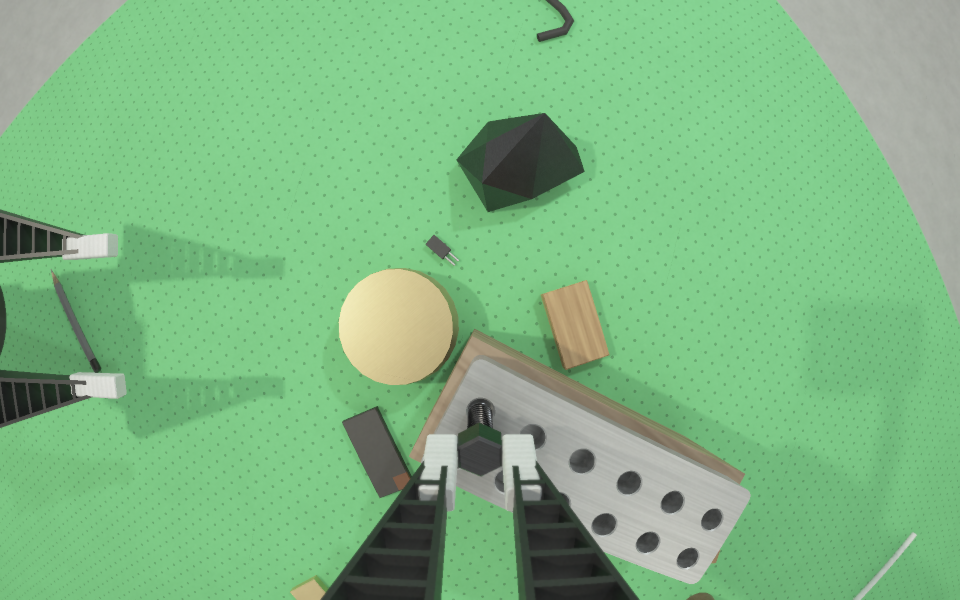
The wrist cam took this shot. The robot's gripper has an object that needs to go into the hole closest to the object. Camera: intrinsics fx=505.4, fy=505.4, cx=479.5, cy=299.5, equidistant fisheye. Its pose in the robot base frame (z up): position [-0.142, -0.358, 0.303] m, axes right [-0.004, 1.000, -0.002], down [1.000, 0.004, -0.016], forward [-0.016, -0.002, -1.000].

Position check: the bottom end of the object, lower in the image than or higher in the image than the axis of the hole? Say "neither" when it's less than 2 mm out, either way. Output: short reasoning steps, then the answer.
Tip at (480, 412), hole at (480, 411)
Gap along the axis ≈ 1.6 mm
Pushed straight in, it lands at (480, 411)
Its miss has a component of 0.2 px toward the top of the picture
Scale that way ≈ 2.4 px/mm
Offset = 0.2 / 2.4 = 0.1 mm
Answer: neither
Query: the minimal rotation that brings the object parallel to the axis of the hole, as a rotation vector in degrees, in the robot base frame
[0, -19, 0]
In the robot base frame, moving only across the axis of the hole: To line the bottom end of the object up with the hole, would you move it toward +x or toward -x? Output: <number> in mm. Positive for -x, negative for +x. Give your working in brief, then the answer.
Move to the right ≈ 0.2 mm, along [0.00, 1.00, 0.00]
Move toward the bottom of the picture ≈ 0.1 mm, along [1.00, 0.00, 0.00]
x: 0.2 × 0.0 + 0.1 × 1.0 = 0.1 mm
Answer: -0.1
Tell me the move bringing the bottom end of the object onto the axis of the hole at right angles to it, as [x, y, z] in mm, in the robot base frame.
[0.1, 0.2, 0.0]
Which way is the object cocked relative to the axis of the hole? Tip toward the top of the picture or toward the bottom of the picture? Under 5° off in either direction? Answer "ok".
up
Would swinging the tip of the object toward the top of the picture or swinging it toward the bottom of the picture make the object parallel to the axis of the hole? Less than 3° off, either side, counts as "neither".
down
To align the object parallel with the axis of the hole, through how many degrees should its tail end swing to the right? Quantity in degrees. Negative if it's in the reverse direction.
0
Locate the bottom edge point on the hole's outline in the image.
(480, 424)
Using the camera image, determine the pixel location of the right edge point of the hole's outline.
(493, 411)
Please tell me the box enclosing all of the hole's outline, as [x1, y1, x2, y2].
[467, 399, 493, 424]
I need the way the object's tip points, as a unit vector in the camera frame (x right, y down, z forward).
[0.00, -0.31, 0.95]
